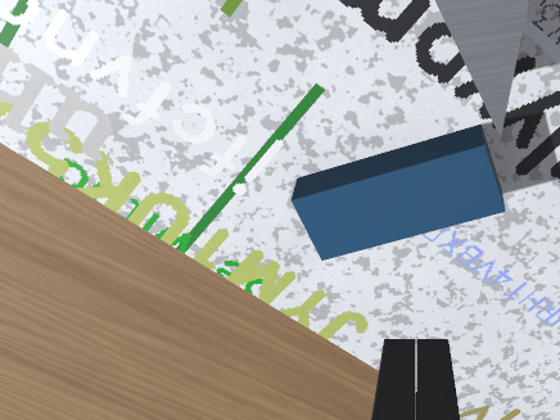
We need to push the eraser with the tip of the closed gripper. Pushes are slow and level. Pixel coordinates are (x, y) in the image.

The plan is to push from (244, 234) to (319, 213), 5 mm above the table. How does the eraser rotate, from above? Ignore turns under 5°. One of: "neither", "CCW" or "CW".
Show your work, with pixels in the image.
In the image, it goes mostly right.
The center of mass is at (399, 194).
The push's line passes through the center of mass.
Pushing right, through the center of mass, slides it with almost no turn.
Answer: neither
